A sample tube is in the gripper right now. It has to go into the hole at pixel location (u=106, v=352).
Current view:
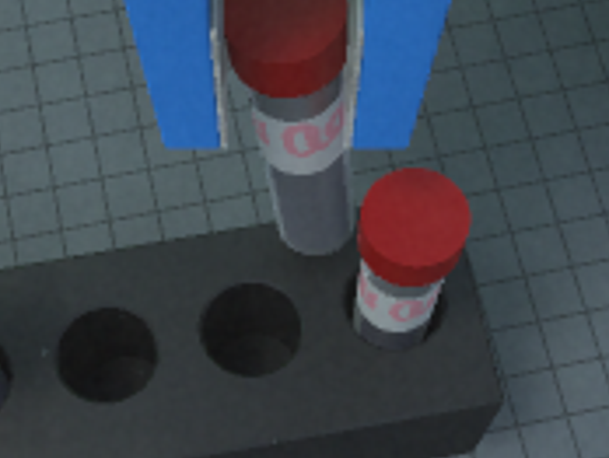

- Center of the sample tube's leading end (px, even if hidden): [316, 222]
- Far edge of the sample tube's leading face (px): [311, 192]
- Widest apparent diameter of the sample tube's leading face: 69 px
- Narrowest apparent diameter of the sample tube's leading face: 62 px
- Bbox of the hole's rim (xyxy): [56, 306, 156, 400]
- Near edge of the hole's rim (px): [111, 399]
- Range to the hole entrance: 20.8 cm
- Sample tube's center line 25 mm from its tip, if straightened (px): [321, 153]
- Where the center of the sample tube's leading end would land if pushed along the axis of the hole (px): [315, 234]

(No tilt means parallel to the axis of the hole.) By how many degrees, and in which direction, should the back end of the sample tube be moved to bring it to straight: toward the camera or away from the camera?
2°, toward the camera

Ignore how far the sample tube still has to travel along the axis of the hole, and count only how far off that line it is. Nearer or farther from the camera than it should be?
farther

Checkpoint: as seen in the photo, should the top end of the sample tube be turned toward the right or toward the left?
right
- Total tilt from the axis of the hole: 6°
